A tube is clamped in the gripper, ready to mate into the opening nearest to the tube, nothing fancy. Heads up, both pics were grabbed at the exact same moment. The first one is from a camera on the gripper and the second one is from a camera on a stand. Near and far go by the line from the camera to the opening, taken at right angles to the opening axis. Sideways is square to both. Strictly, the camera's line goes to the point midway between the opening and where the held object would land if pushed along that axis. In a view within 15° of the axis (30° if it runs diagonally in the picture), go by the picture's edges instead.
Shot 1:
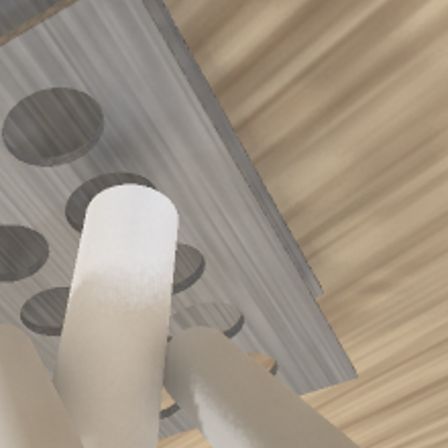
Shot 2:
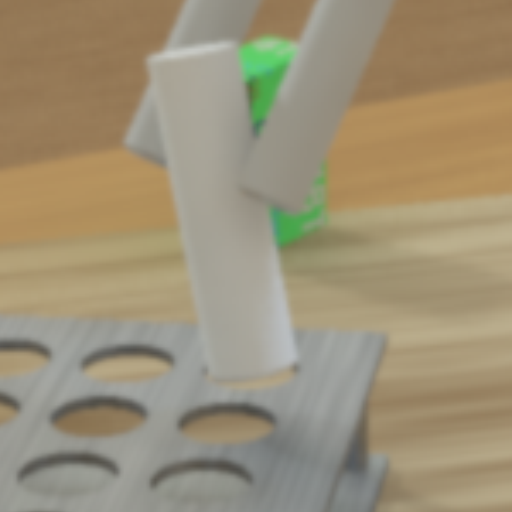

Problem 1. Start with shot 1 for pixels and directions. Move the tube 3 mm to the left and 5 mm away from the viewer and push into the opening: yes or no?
No. Tilt the tube's rear end 13.9 degrees to the right and 8.2 degrees away from the viewer, pivoting on its tip. Then make that move, and push it straight in.
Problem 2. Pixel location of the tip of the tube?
(131, 215)
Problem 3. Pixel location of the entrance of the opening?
(111, 206)
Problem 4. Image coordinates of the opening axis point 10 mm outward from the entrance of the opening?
(120, 246)
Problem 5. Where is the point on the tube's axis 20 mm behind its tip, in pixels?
(119, 297)
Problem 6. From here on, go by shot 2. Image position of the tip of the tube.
(254, 372)
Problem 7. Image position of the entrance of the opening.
(227, 422)
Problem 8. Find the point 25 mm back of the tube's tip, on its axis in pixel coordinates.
(226, 231)
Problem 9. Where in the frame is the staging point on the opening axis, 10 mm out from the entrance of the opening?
(225, 370)
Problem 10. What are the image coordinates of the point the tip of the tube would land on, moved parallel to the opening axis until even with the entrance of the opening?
(255, 414)
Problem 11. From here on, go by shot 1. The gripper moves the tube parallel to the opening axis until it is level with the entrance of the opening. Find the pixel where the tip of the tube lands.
(124, 183)
